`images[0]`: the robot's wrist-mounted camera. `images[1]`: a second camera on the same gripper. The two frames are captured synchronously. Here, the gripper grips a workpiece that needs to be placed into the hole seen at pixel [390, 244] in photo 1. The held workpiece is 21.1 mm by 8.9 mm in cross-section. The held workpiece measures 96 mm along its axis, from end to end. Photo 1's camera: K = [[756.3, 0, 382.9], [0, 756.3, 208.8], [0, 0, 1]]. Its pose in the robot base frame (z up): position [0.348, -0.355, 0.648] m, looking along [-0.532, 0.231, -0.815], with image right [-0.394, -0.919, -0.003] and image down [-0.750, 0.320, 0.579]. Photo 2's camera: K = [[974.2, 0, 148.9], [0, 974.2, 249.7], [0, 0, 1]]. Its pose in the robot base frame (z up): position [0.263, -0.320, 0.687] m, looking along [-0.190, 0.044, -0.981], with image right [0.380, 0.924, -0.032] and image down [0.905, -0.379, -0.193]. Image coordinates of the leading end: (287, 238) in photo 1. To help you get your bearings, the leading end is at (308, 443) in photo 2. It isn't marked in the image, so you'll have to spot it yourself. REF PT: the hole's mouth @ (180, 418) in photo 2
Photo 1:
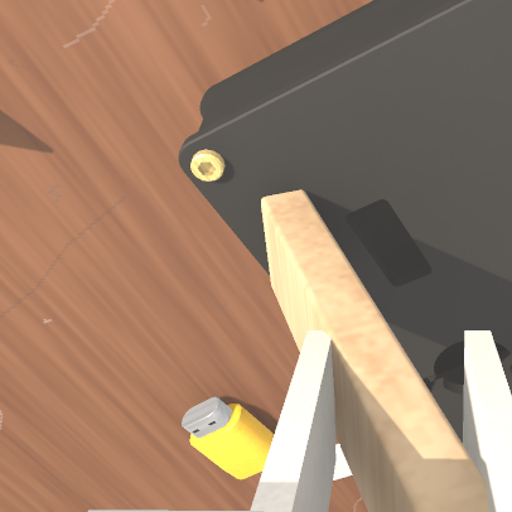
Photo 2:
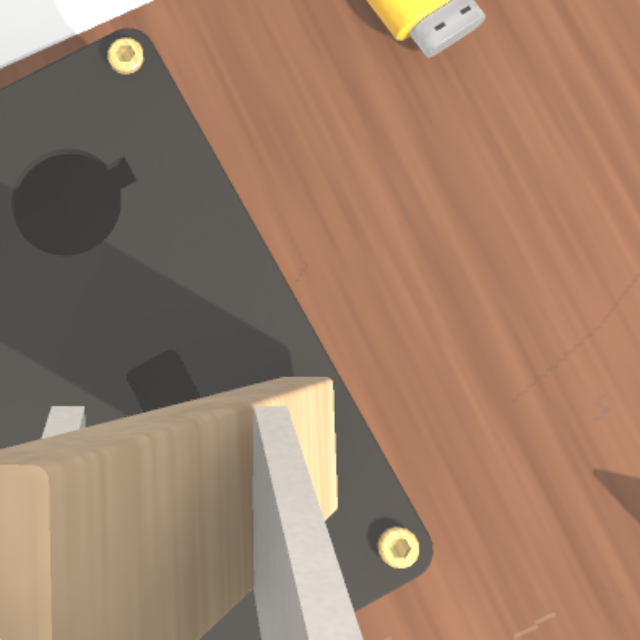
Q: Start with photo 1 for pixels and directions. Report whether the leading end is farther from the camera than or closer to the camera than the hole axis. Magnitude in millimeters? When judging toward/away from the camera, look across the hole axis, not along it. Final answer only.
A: 2 mm closer
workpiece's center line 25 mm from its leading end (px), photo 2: (266, 466)
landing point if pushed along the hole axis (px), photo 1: (288, 230)
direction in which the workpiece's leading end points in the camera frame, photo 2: [0.38, 0.06, 0.92]
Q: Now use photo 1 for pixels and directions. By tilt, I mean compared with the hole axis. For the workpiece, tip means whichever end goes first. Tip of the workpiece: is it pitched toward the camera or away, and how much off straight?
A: Away, 10°
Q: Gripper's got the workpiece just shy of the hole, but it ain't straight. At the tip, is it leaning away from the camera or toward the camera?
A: Away
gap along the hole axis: 3 mm
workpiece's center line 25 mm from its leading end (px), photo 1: (322, 306)
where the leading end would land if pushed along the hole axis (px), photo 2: (306, 443)
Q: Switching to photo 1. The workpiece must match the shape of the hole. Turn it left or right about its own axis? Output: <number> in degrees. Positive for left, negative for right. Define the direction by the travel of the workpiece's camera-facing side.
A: 28
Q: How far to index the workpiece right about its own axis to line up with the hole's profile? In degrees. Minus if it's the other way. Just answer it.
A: -28
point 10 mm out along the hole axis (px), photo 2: (179, 417)
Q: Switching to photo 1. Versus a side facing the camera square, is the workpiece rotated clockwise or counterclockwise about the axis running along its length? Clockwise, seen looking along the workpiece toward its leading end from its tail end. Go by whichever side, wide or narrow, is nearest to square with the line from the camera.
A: clockwise
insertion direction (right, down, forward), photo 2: [0.03, 0.19, 0.98]
